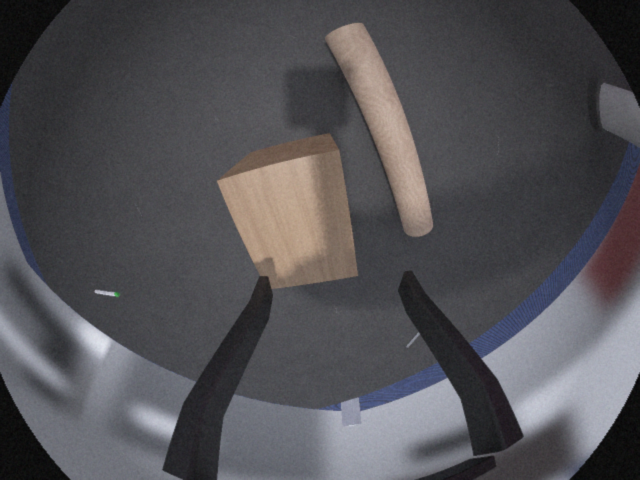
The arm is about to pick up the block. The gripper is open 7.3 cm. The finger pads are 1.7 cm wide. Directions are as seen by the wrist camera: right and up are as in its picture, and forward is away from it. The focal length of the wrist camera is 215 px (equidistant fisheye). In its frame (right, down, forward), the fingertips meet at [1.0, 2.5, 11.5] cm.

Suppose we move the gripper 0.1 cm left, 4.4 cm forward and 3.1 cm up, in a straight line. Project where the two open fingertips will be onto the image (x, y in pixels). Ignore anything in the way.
[282, 232] and [378, 230]

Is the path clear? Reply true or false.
false
